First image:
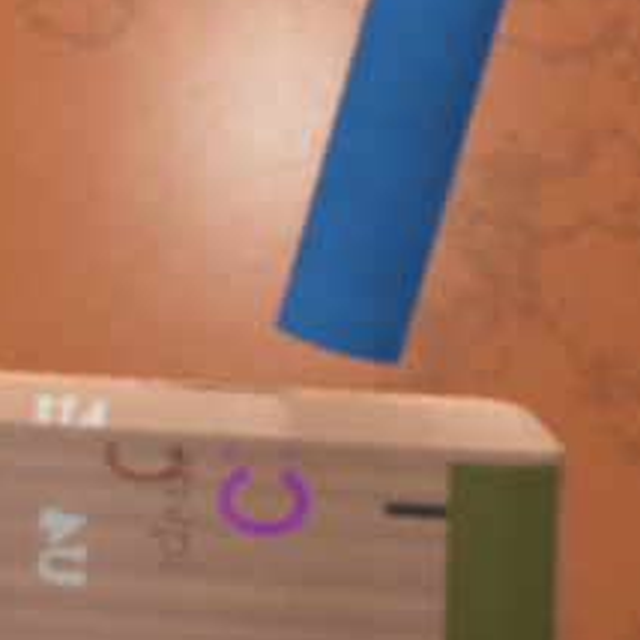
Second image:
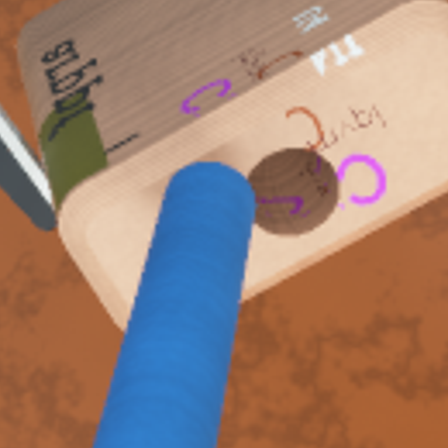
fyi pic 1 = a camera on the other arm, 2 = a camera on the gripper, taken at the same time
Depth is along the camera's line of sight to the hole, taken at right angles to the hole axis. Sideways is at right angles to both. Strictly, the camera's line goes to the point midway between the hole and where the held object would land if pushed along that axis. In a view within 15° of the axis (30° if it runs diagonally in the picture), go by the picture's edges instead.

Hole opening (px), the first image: [230, 388]
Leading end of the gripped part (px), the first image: [336, 343]
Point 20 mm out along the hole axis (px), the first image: [241, 114]
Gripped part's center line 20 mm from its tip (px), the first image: [417, 63]
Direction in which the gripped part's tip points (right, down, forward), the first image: [-0.26, 0.96, 0.07]
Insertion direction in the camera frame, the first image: [-0.05, 0.99, -0.09]
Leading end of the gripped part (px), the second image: [209, 202]
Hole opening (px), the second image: [291, 192]
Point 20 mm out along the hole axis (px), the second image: [341, 286]
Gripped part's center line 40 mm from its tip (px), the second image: [162, 414]
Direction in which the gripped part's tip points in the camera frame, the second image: [0.27, -0.32, 0.91]
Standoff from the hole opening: 0.37 cm
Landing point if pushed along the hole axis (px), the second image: [202, 187]
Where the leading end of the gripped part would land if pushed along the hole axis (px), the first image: [334, 397]
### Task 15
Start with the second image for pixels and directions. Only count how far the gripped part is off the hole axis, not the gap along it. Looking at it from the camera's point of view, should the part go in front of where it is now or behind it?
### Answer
behind
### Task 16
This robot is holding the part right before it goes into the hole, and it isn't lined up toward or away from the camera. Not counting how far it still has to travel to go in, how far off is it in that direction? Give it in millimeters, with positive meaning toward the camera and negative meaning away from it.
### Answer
+4.6 mm
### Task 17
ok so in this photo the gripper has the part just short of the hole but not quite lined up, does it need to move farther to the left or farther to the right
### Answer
farther to the right
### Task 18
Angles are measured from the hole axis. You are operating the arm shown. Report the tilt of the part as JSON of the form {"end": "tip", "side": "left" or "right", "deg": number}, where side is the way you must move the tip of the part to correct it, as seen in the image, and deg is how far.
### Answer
{"end": "tip", "side": "left", "deg": 14.0}
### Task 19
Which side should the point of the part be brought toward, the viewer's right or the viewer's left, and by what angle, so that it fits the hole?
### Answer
The viewer's left, 14.0°
